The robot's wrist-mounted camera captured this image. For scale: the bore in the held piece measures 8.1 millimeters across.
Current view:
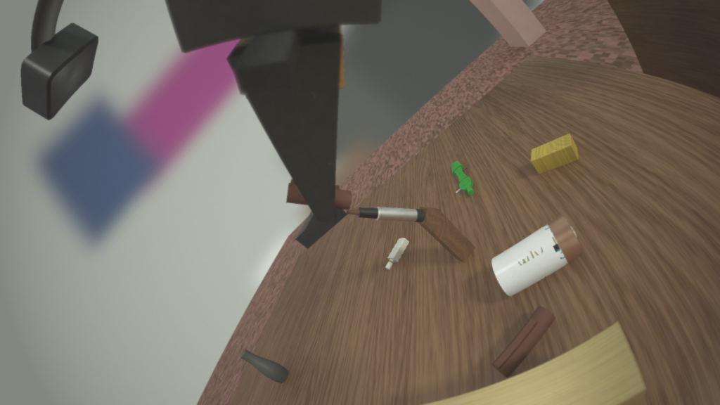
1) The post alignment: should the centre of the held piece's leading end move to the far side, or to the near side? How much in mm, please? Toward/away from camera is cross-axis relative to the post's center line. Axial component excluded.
Can't tell exactly from this view: somewhere between 2.0 mm to the far side and 15.0 mm to the far side. I'd look again from closer, or from another side.

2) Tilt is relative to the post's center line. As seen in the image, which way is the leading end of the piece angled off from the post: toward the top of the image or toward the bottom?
bottom

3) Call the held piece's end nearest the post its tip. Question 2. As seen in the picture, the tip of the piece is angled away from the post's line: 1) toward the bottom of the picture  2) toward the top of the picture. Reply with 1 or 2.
1
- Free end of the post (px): (346, 211)
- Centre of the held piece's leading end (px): (349, 200)
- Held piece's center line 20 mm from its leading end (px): (317, 196)
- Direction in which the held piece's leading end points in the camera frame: [0.96, 0.12, 0.27]
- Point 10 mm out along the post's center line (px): (331, 210)

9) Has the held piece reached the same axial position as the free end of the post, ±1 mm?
Yes
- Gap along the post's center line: 0.5 mm
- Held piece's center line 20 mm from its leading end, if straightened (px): (317, 198)
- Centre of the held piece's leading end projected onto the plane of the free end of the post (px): (350, 200)
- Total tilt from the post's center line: 3.4°
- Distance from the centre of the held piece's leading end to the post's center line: 11.0 mm
